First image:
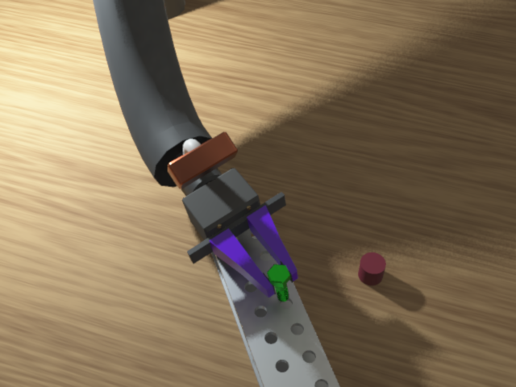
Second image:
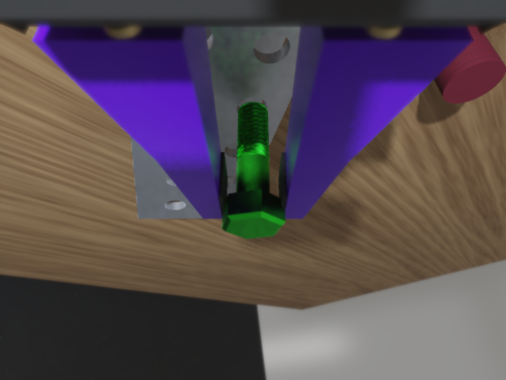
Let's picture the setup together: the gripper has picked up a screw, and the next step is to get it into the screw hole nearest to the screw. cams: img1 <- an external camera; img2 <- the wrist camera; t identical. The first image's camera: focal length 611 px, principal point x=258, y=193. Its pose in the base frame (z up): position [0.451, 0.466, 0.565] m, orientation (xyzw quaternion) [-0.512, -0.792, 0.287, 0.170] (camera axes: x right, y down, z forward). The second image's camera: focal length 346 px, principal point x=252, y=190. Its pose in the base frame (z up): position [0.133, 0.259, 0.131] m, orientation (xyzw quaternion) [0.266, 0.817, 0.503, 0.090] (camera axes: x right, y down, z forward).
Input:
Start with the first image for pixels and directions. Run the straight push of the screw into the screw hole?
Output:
No. Swing the screw's rear end 6° right and 4° to the far side, pivoting on its tip. Move the screw 2.9 mm right and 3.7 mm to the near side. Then guide it straight in.
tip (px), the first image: x=283, y=296
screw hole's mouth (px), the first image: x=286, y=303
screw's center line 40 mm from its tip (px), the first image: x=279, y=277
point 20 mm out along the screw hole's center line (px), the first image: x=286, y=292
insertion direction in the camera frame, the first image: [0.02, 0.63, 0.78]
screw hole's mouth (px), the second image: x=251, y=108
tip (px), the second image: x=253, y=111
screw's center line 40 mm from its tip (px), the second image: x=253, y=202
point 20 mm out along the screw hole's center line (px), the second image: x=257, y=147
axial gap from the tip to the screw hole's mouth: 5.9 mm
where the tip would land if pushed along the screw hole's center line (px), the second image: x=251, y=100
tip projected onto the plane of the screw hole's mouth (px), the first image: x=283, y=299
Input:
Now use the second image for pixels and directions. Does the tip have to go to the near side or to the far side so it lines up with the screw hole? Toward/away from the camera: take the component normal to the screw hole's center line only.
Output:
far side
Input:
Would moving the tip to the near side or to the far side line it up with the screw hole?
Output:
far side
